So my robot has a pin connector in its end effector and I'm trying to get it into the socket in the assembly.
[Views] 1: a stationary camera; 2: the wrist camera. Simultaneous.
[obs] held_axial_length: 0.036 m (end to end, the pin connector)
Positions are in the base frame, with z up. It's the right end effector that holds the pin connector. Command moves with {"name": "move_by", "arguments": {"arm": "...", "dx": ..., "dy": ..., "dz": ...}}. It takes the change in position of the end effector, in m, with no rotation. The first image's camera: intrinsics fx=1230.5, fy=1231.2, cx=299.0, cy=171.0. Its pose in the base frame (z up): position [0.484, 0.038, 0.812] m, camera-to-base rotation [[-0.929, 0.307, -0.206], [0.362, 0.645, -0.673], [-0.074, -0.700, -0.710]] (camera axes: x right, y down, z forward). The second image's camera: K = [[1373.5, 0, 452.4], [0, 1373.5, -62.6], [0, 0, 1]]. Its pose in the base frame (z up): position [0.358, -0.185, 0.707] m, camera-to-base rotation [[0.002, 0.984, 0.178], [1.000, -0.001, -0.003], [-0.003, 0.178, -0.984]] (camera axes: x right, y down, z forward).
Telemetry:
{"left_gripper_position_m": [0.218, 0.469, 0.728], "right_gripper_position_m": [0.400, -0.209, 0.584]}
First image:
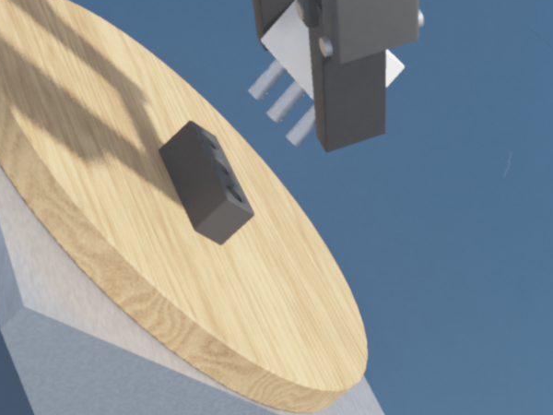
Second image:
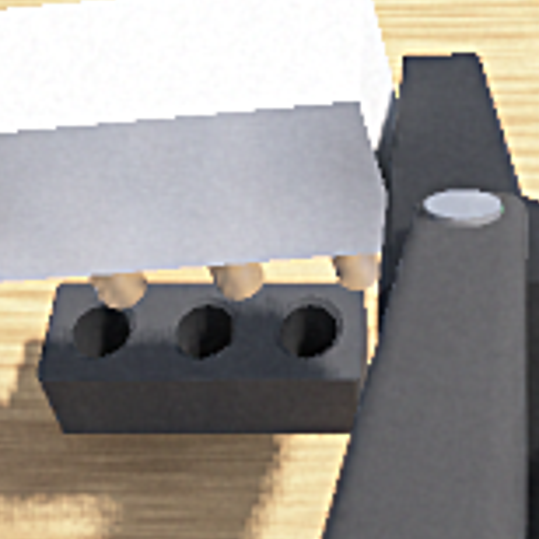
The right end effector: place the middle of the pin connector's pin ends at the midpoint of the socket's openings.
{"name": "move_by", "arguments": {"arm": "right", "dx": 0.015, "dy": -0.008, "dz": -0.020}}

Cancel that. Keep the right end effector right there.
{"name": "move_by", "arguments": {"arm": "right", "dx": 0.000, "dy": 0.000, "dz": 0.000}}
